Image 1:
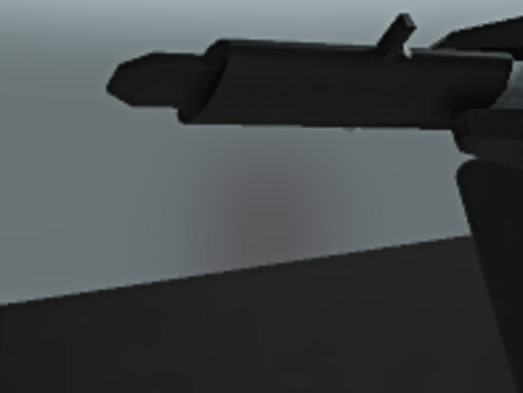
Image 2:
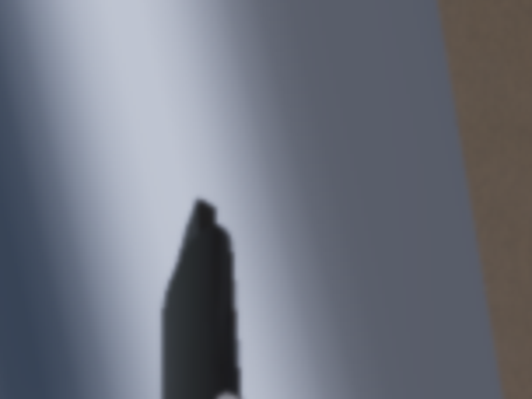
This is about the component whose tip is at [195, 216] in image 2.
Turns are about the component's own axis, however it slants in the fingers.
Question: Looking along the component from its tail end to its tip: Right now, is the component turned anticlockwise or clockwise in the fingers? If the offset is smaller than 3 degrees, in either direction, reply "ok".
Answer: Clockwise

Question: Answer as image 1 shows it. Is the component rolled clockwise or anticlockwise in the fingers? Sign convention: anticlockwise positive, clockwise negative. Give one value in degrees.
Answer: 16

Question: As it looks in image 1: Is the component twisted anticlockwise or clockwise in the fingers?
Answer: Anticlockwise

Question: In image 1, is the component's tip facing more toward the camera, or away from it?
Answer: Toward
